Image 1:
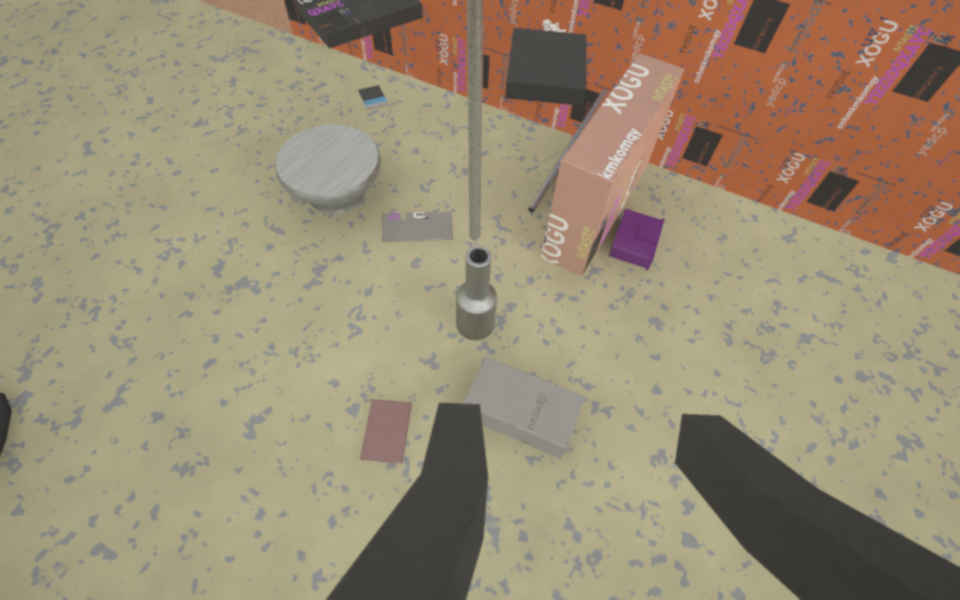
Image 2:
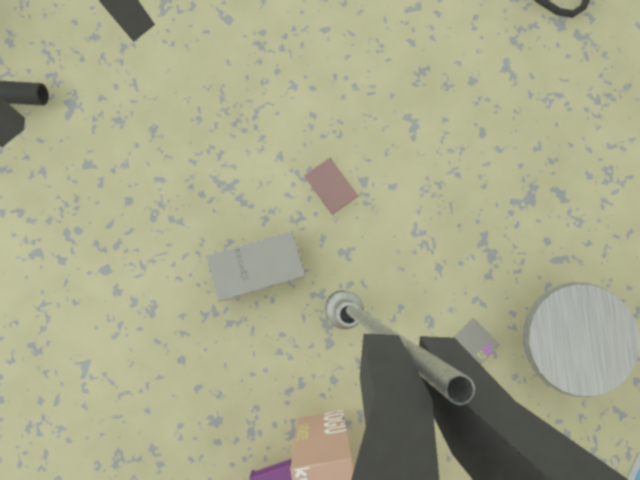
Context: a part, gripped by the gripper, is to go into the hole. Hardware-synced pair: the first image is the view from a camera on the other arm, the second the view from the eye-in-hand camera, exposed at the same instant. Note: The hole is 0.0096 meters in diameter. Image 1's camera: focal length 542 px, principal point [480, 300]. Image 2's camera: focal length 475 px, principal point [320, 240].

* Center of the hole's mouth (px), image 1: [478, 256]
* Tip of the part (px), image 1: [474, 235]
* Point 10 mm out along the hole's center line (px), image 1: [479, 243]
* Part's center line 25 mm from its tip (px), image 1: [474, 196]
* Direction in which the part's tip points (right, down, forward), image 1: [-0.01, 0.59, 0.81]
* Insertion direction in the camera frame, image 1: [-0.03, 0.54, 0.84]
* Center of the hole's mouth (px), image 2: [348, 314]
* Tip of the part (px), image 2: [351, 310]
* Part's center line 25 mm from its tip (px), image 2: [359, 315]
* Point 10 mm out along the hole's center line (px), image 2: [350, 316]
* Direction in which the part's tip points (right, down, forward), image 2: [-0.06, 0.05, 1.00]
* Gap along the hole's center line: 18.5 mm
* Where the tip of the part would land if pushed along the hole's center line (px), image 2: [349, 308]
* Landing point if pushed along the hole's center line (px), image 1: [473, 259]
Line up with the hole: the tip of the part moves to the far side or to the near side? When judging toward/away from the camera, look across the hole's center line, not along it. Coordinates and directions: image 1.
Far side
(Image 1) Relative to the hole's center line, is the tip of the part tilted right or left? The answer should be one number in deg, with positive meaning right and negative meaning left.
1
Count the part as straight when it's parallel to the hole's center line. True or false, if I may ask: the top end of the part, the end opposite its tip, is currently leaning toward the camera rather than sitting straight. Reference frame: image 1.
False
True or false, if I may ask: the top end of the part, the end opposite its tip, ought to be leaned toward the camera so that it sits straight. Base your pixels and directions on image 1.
True
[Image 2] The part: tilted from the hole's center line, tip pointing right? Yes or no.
No
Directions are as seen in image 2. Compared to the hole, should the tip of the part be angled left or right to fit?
Right.
